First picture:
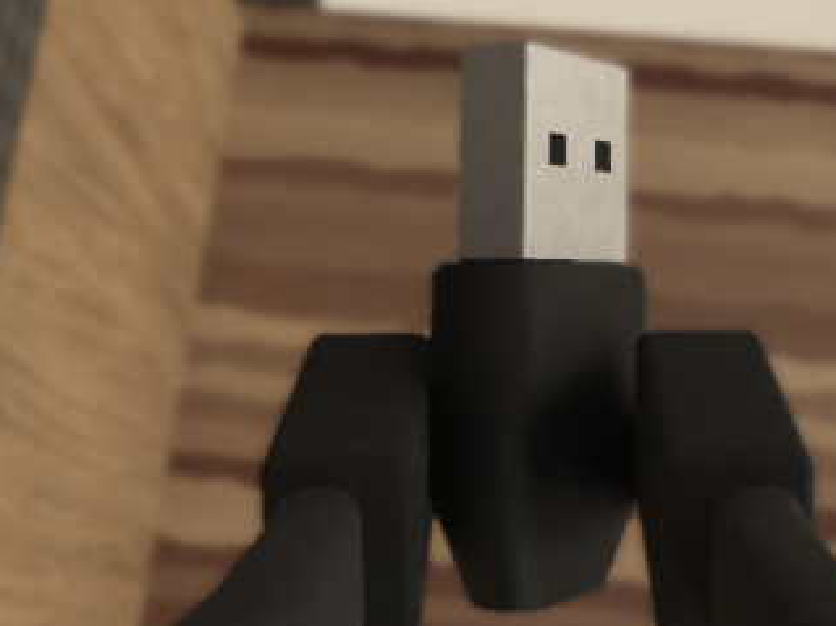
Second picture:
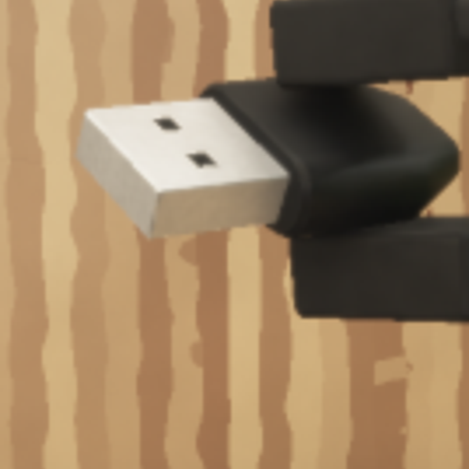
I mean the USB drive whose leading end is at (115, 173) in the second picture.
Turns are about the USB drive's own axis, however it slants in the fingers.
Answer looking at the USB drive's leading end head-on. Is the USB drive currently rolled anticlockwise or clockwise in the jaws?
Clockwise
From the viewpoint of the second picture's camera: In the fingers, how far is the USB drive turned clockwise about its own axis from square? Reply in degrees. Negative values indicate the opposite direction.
31
